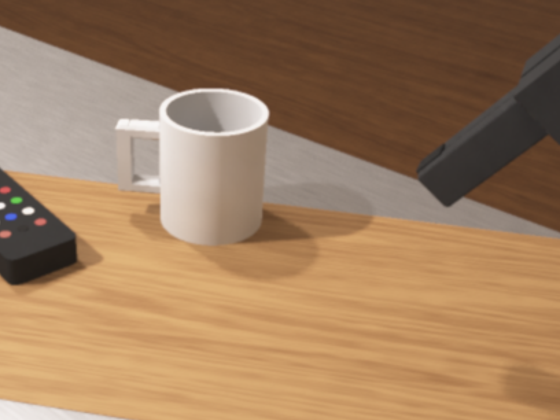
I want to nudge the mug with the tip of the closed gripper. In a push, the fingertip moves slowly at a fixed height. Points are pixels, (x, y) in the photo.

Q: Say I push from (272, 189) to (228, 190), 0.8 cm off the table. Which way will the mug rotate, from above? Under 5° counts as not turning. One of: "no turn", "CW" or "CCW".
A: CCW
